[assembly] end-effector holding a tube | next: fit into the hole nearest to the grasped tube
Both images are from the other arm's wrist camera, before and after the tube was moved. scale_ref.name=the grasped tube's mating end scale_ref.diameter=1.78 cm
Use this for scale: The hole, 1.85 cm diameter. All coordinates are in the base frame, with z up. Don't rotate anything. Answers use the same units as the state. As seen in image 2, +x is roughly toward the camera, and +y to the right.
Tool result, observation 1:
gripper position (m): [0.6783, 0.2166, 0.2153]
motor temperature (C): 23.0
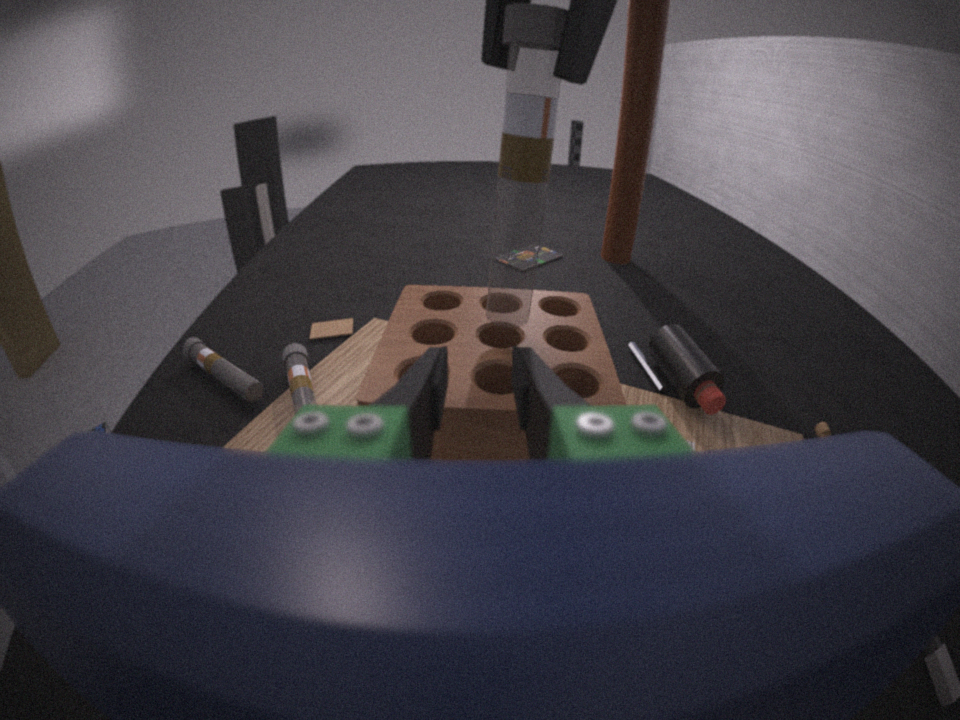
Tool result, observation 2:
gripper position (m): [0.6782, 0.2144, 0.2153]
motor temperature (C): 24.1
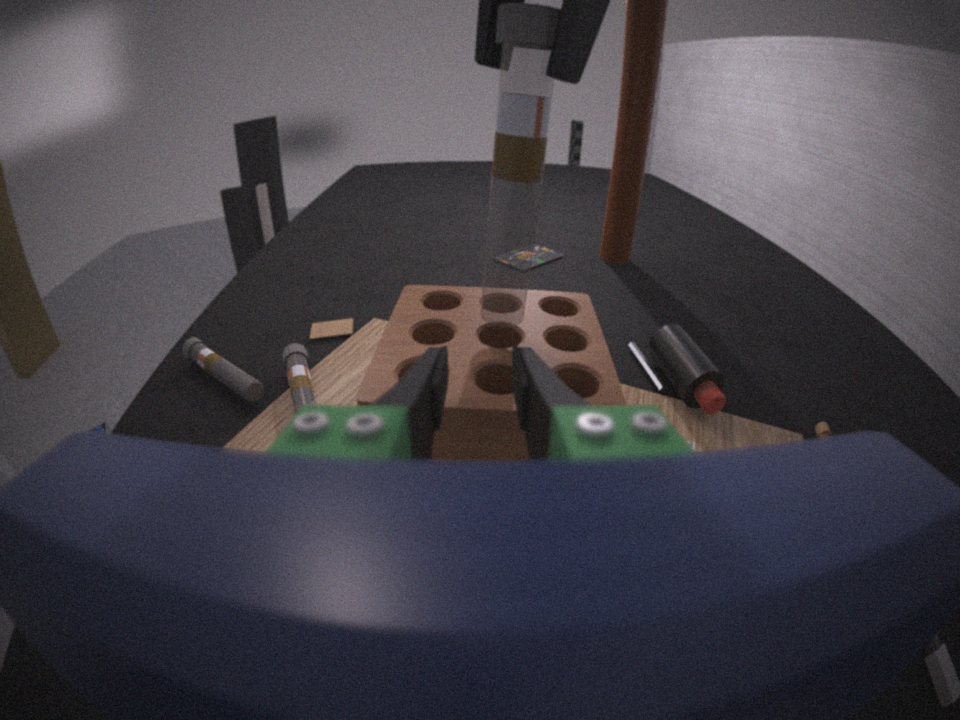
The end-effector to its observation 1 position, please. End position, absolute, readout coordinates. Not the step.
[0.6783, 0.2166, 0.2153]

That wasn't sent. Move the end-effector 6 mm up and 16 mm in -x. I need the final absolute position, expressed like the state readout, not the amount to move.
[0.6622, 0.2144, 0.2213]

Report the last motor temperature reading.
24.1 C
